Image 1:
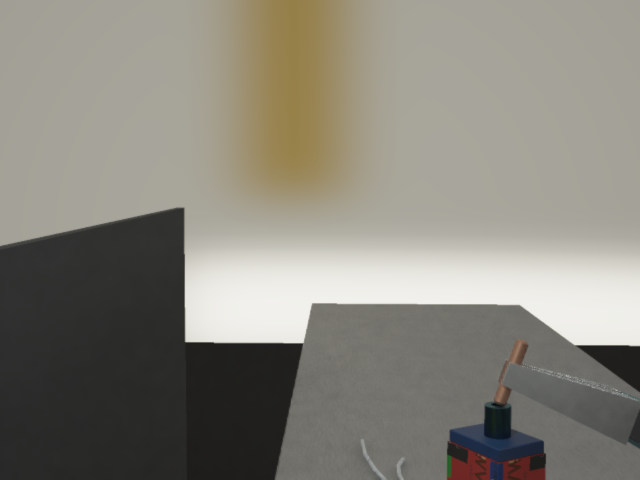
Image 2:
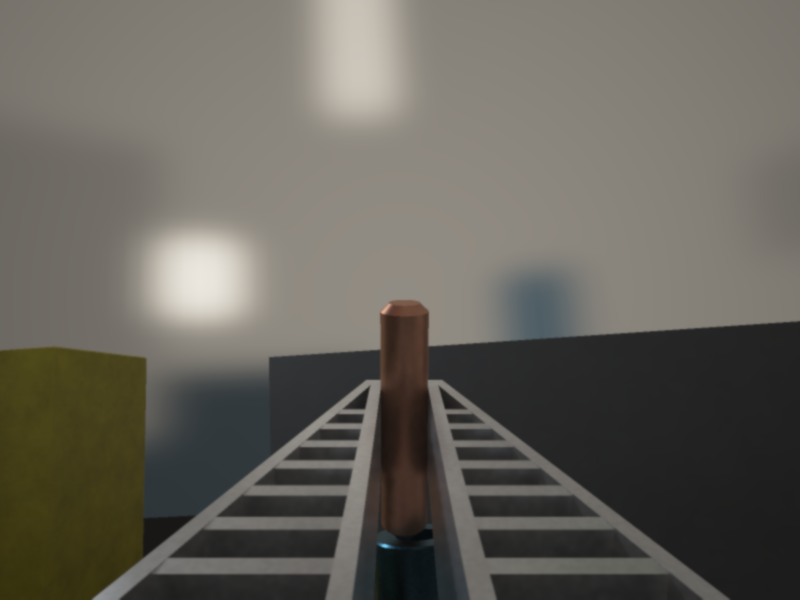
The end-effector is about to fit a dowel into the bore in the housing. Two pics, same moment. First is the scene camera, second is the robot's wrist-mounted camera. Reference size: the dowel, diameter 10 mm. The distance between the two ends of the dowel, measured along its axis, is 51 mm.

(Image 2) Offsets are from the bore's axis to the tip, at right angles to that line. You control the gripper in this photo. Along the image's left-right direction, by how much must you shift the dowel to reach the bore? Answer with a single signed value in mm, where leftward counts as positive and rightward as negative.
-3 mm
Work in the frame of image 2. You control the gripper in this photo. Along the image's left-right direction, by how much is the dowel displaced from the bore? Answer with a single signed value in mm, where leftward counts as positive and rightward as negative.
+3 mm
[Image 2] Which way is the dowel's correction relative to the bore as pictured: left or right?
Right
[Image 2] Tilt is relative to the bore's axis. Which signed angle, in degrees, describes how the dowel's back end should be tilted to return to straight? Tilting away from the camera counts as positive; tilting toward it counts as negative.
+21°
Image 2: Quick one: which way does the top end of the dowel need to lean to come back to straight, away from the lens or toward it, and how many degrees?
Away from the lens, 21°
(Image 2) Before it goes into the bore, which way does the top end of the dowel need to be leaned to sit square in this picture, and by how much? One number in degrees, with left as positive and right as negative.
3°
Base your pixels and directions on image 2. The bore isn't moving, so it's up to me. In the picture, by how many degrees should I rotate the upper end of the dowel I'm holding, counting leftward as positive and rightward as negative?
3°
